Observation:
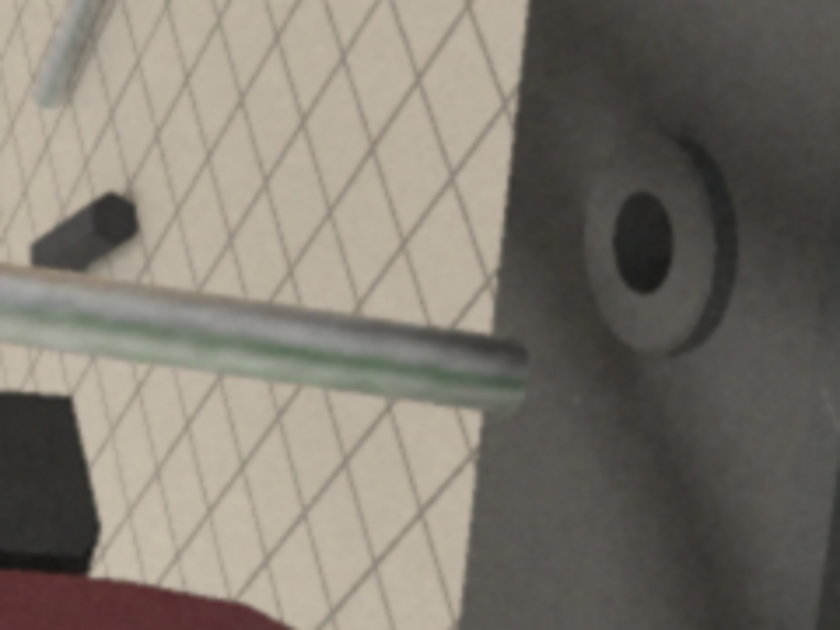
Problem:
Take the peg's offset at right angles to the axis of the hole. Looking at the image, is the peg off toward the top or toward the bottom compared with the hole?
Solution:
It's off toward the bottom of the image.
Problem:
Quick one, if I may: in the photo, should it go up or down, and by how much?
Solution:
Up, 9.4 mm
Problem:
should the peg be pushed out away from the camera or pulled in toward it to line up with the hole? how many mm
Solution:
pulled in toward the camera, 5.1 mm
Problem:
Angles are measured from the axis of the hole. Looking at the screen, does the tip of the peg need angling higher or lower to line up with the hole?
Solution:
Higher
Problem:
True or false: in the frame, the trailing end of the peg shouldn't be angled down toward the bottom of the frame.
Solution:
False
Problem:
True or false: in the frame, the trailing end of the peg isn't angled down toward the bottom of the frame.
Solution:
True
